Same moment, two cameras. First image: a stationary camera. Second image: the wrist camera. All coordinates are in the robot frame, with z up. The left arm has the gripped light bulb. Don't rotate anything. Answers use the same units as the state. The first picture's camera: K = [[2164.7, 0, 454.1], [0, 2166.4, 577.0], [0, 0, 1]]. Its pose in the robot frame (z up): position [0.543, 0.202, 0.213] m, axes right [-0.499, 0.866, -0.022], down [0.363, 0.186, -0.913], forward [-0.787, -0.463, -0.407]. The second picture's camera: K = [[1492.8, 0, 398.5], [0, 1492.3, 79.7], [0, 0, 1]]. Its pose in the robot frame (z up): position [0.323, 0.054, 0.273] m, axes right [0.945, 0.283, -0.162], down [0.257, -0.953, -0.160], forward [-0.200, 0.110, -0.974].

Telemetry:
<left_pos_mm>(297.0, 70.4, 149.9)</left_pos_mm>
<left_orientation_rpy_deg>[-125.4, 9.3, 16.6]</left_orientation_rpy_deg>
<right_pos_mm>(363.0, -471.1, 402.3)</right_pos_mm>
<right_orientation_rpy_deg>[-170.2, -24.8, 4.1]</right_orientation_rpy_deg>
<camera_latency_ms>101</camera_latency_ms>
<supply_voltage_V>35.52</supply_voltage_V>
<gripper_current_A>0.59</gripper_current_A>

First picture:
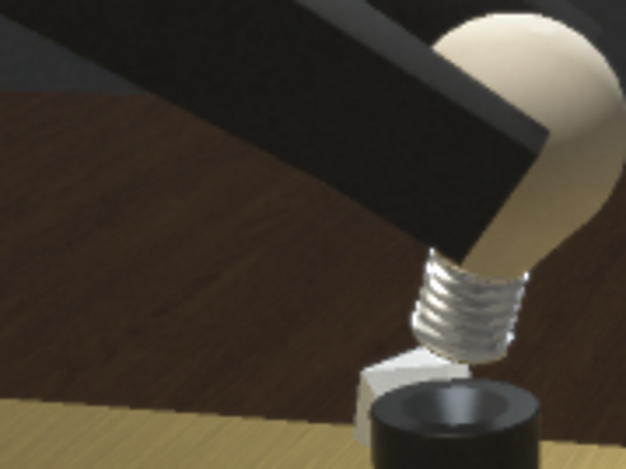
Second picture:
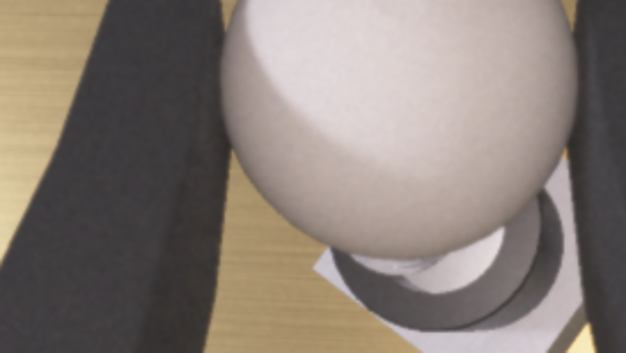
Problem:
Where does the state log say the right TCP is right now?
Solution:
(363.0, -471.1, 402.3)
